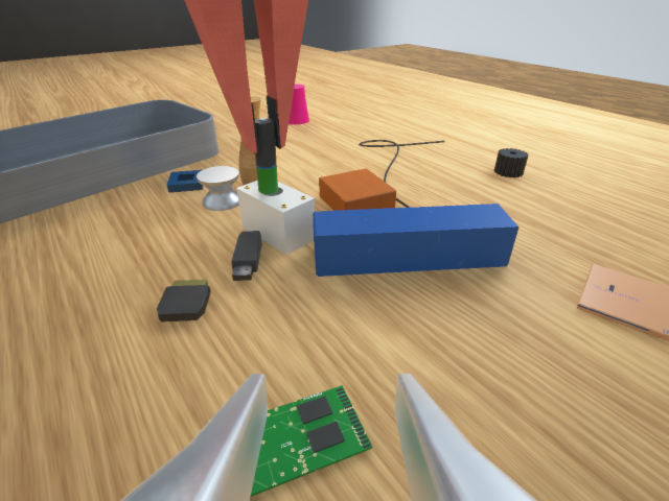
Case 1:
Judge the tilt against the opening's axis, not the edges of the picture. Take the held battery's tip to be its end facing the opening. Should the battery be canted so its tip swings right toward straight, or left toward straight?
Right
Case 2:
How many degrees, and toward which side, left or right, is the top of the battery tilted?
1.6 degrees, right
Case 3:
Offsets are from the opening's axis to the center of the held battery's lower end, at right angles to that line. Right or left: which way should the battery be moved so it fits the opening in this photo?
right
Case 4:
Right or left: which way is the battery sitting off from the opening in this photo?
left
